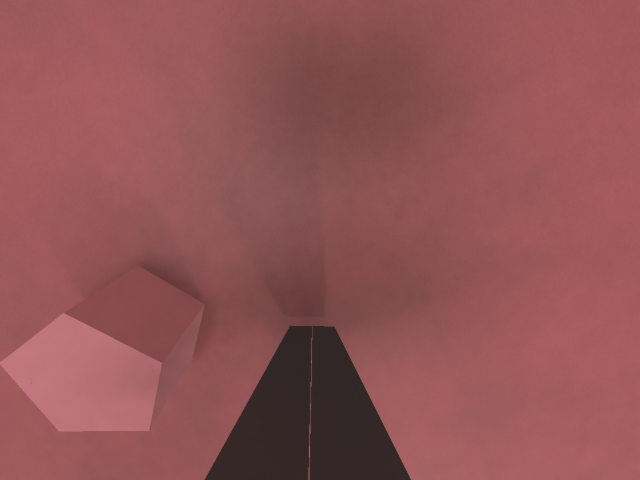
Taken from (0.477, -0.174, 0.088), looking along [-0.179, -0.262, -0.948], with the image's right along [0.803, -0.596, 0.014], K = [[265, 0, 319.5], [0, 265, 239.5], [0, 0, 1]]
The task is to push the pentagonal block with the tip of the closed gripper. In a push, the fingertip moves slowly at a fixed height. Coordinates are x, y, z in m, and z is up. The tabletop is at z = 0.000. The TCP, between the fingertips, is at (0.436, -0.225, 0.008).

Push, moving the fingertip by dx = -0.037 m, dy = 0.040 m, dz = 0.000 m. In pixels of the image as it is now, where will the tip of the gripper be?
(158, 317)

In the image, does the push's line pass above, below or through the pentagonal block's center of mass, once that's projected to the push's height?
Above it

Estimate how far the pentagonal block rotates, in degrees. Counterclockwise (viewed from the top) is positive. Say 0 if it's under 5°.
21
